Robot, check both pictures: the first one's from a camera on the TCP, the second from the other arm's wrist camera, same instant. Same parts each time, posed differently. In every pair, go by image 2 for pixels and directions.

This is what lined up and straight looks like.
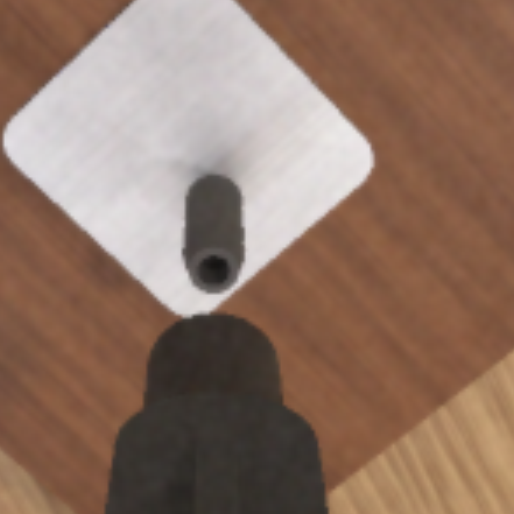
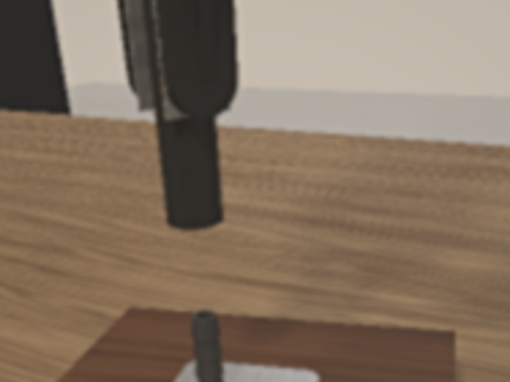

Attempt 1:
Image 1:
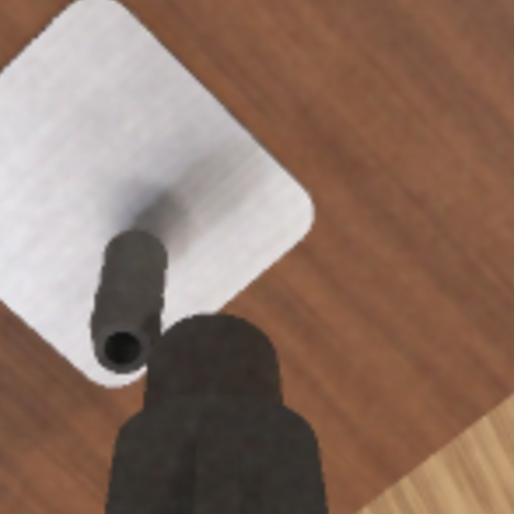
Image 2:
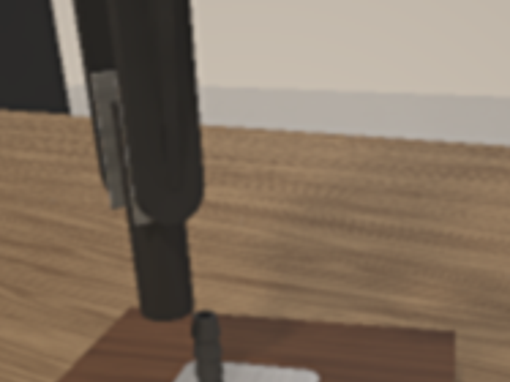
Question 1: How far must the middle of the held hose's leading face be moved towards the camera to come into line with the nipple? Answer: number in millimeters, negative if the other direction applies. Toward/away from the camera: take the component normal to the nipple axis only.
-3.6
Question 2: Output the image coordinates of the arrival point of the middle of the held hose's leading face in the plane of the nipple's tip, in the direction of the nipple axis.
(169, 324)

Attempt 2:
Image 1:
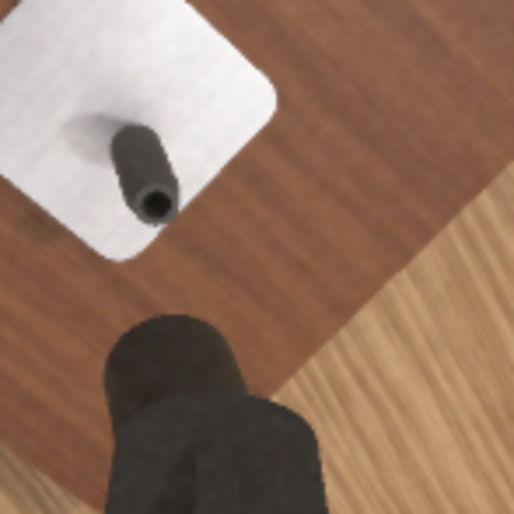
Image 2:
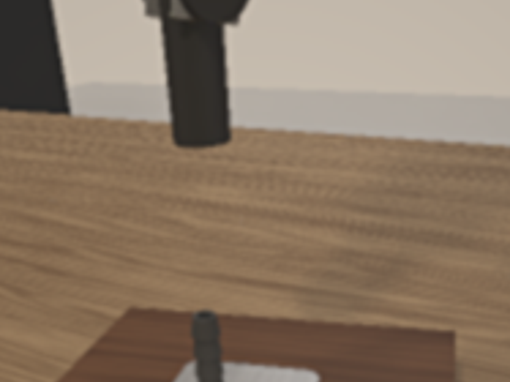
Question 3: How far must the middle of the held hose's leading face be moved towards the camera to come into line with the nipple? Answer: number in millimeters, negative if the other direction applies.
3.6
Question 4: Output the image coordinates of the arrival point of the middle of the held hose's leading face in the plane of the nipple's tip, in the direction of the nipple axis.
(216, 308)

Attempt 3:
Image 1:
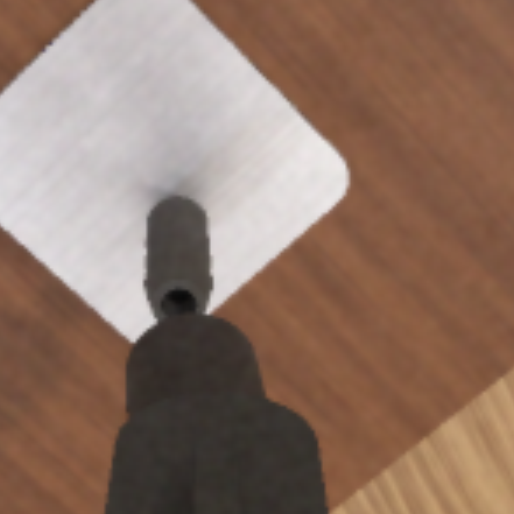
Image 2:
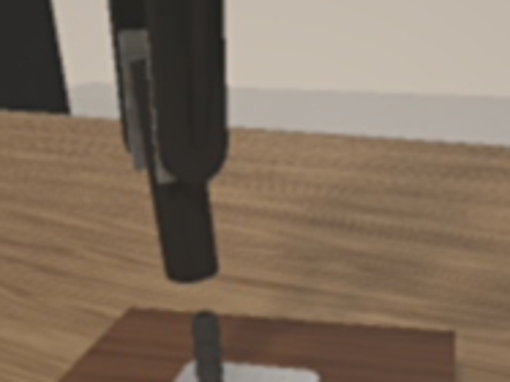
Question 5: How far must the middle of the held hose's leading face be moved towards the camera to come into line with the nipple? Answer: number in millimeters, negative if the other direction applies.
1.4
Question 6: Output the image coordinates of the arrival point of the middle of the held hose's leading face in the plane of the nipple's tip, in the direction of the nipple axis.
(196, 313)

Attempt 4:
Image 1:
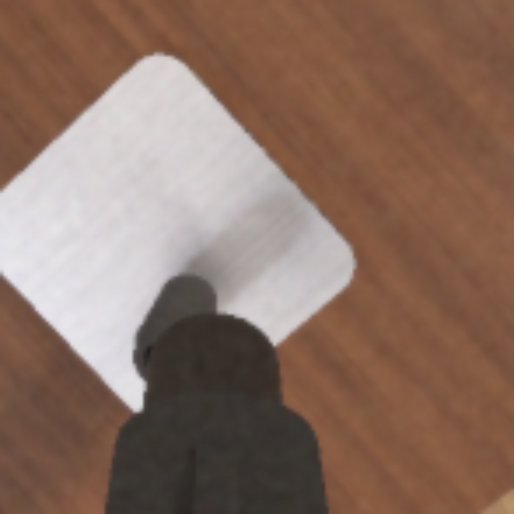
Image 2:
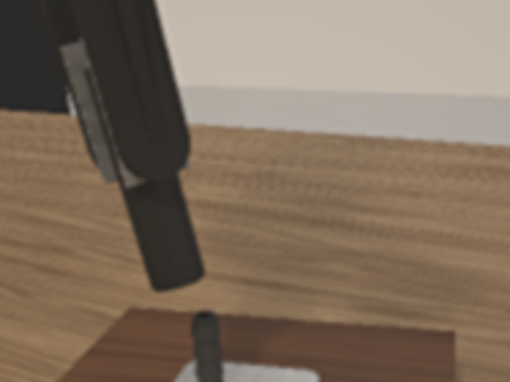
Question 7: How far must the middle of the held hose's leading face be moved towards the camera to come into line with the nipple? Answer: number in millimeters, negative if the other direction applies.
-6.6
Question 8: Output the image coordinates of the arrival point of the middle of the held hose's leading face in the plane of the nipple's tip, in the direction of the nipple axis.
(184, 328)

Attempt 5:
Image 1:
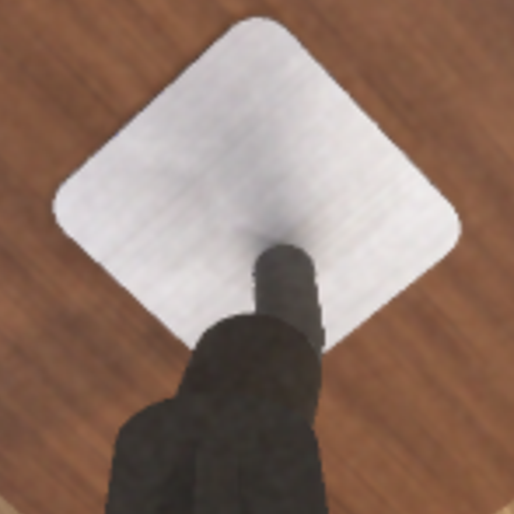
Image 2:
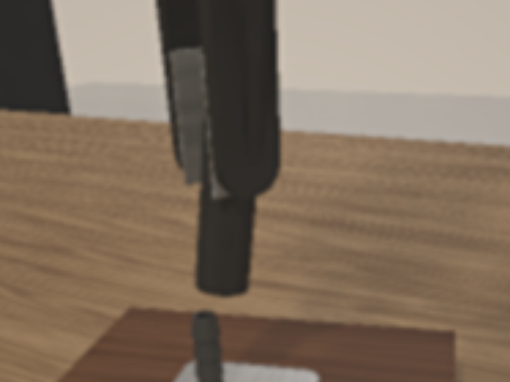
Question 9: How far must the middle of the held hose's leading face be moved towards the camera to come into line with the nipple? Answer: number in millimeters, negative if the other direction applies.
-0.7
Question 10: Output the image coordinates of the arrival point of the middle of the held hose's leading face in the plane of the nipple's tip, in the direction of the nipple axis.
(223, 314)
